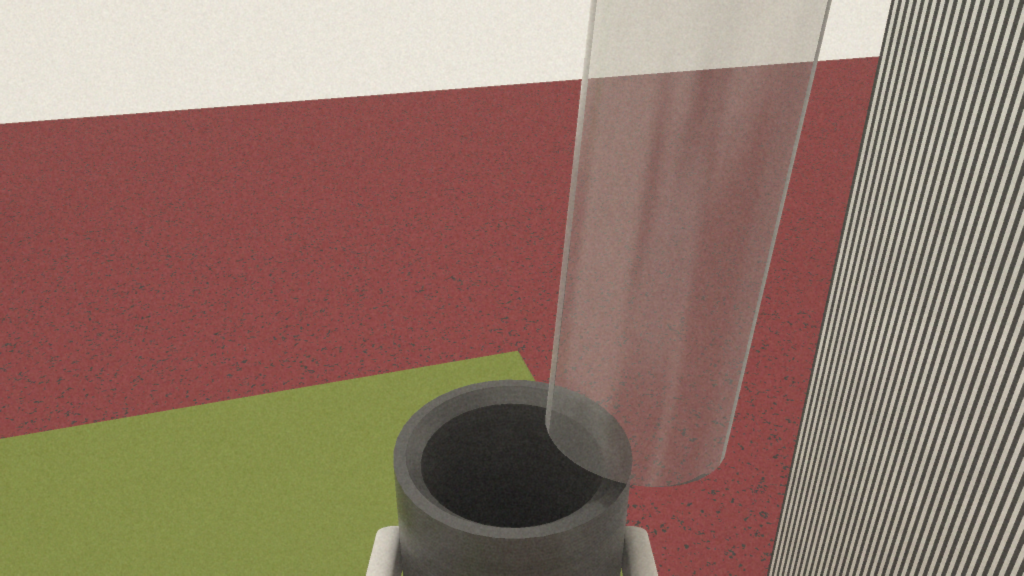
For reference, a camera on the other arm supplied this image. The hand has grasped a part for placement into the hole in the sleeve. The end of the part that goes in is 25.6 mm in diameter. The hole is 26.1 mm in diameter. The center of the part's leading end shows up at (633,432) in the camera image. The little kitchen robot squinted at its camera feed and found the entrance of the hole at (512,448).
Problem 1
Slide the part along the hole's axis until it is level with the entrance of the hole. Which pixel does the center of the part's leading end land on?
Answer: (633,438)
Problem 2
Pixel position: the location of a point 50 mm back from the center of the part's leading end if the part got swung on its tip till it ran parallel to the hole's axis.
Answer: (670,79)
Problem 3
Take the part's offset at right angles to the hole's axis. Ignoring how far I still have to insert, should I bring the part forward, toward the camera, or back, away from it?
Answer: I should bring it forward.
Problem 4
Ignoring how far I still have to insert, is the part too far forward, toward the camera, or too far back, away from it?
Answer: It's too far back.
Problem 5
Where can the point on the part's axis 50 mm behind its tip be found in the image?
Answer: (694,76)
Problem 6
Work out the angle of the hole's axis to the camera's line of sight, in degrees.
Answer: 50 degrees
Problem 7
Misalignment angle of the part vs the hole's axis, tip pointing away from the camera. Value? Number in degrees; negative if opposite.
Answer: -3
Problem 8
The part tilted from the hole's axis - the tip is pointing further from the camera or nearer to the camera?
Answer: Nearer
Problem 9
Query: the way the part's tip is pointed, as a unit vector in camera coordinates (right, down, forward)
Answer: [-0.07, 0.90, 0.43]
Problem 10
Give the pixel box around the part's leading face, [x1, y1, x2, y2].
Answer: [553, 388, 715, 486]
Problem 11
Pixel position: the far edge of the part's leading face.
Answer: (630,389)
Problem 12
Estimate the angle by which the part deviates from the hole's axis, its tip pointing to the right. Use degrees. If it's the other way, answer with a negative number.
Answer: -3
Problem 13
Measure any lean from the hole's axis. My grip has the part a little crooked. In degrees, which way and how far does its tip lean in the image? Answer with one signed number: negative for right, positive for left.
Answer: 3°
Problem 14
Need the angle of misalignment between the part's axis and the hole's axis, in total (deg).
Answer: 5 degrees
